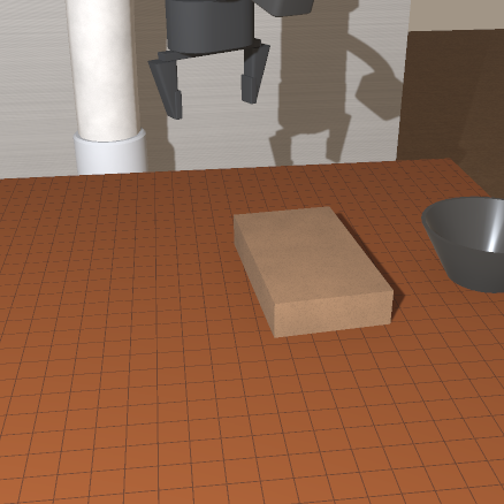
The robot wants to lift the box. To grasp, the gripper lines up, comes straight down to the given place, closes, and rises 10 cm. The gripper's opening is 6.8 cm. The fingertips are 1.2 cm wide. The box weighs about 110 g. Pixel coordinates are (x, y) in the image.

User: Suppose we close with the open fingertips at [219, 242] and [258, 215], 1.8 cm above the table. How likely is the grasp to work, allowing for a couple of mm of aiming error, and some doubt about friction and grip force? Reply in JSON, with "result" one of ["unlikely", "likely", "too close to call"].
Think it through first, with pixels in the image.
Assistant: Way in: clear.
The fingers overlap it by 1.2 cm from their tips.
They meet a corner or a slope.
That's too steep for friction to hold.
Answer: {"result": "unlikely"}
